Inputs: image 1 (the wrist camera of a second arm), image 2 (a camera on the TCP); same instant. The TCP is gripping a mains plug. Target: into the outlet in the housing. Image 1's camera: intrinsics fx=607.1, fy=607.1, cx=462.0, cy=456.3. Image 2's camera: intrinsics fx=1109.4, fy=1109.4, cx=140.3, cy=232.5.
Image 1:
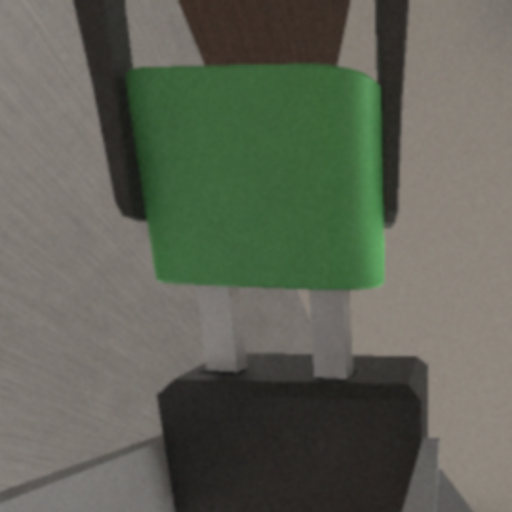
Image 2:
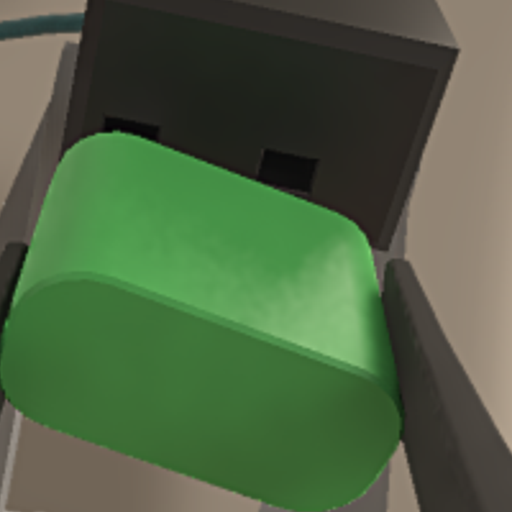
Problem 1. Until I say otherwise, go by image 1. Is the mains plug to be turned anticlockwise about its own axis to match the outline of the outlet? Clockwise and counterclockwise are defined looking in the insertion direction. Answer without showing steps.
yes
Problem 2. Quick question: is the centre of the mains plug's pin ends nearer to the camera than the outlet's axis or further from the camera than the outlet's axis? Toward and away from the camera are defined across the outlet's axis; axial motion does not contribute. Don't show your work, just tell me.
nearer
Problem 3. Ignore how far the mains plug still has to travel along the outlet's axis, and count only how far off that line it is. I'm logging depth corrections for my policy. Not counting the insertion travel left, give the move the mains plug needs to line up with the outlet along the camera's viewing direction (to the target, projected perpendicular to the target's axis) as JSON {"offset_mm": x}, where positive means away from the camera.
{"offset_mm": 3.0}
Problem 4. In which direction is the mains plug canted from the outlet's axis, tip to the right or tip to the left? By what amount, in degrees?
0 deg
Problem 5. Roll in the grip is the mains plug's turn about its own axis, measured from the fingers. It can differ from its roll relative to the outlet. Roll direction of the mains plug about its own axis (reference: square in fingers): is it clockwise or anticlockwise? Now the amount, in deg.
clockwise, 21 deg
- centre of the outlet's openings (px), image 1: [279, 371]
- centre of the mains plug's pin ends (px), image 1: [280, 374]
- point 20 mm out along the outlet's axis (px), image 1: [270, 266]
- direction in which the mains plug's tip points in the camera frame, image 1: [-0.02, 0.94, 0.35]
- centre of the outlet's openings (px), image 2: [207, 156]
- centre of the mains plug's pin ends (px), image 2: [209, 176]
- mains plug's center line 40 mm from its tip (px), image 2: [202, 345]
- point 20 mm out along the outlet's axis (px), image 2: [204, 227]
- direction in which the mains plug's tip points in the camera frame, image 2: [0.07, -0.49, 0.87]
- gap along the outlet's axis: 0.1 mm
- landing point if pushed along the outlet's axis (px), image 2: [209, 176]
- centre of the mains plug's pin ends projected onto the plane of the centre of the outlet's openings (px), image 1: [280, 375]
